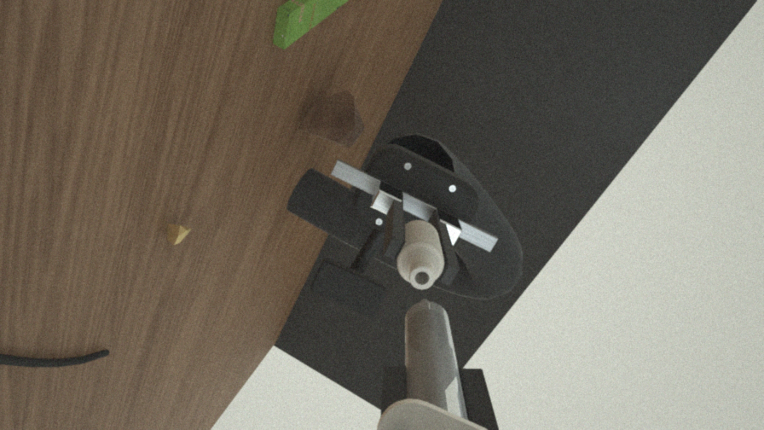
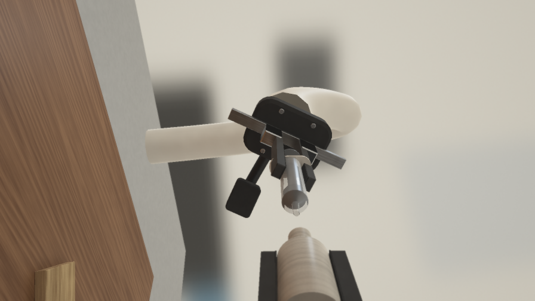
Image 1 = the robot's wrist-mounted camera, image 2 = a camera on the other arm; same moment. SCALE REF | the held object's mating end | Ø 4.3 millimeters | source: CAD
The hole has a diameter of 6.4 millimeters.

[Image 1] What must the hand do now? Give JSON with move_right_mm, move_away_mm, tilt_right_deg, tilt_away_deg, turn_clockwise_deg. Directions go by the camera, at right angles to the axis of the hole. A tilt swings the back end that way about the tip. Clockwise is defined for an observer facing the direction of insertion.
{"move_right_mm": 0.0, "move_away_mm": 0.0, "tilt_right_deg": 0, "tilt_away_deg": 0, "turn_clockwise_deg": 0}
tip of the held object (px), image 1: [424, 302]
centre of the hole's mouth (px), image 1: [422, 278]
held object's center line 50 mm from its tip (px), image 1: [433, 382]
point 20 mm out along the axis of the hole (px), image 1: [424, 299]
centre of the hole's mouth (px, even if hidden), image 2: [299, 237]
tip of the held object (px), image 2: [296, 213]
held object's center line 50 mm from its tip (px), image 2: [291, 178]
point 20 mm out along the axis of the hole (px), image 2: [296, 216]
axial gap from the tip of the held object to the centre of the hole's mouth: 23 mm
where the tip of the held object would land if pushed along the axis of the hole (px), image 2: [299, 237]
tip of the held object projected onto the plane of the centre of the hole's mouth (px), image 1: [422, 278]
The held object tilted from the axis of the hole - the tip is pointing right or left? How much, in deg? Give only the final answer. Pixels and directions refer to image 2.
0.0 degrees
